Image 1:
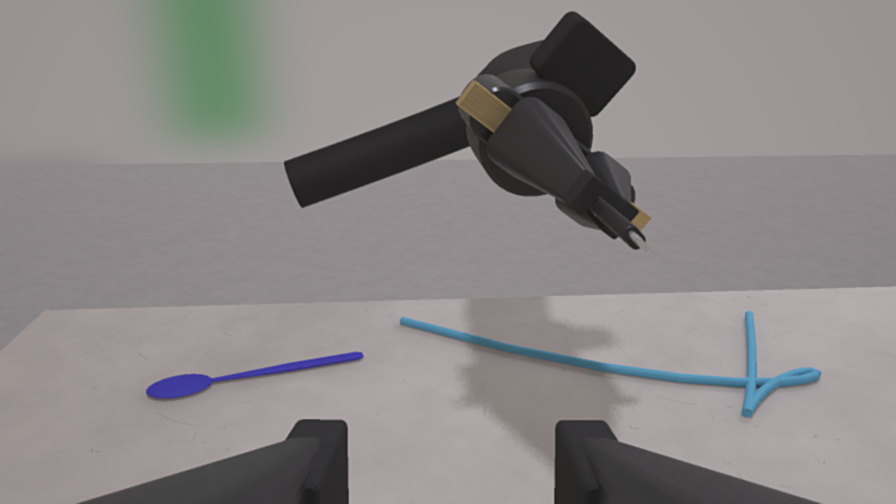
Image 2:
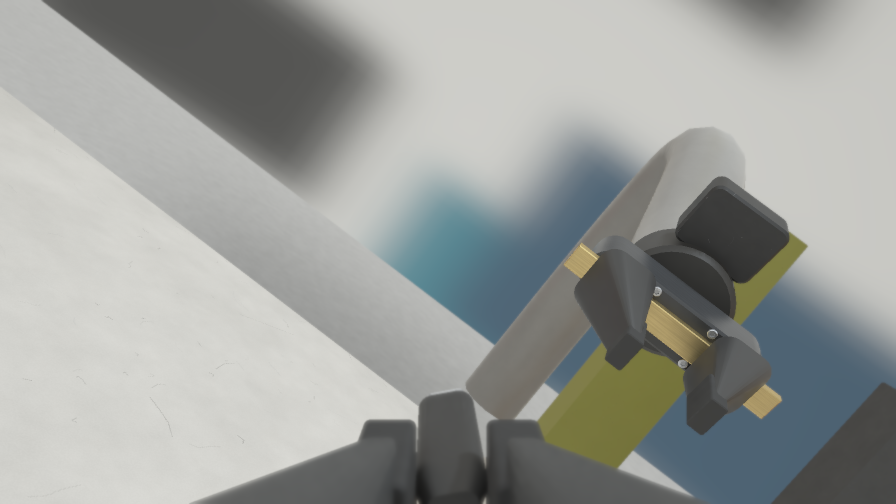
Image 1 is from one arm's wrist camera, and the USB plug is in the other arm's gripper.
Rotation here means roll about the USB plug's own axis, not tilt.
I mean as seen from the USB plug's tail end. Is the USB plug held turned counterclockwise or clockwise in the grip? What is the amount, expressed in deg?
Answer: counterclockwise, 10°
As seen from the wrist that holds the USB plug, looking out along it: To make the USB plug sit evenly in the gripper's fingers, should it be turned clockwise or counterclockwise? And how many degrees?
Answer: clockwise, 10°
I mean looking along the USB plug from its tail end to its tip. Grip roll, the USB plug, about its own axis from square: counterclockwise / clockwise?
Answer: counterclockwise
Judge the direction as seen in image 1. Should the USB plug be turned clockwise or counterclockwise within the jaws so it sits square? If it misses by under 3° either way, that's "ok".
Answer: counterclockwise
